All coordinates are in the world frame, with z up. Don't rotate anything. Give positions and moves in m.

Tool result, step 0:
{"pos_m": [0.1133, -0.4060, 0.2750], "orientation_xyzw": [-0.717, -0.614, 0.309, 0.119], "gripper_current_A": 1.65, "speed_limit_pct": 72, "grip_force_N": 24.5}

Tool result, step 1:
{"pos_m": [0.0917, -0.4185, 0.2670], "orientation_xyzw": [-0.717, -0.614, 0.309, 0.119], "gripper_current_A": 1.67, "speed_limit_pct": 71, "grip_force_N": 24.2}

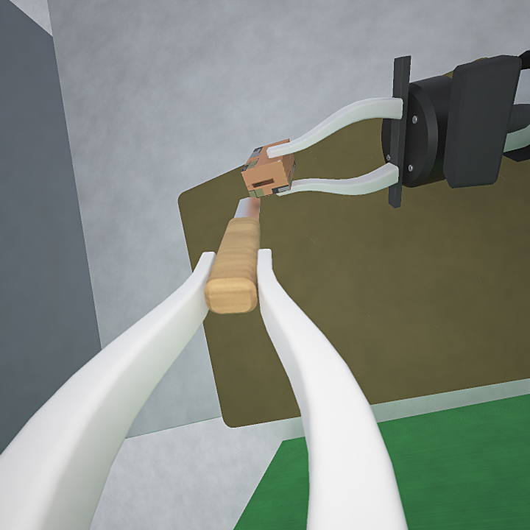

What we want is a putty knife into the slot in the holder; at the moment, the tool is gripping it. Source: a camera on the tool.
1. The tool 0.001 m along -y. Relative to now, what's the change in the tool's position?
[0.0000, -0.0010, 0.0000]
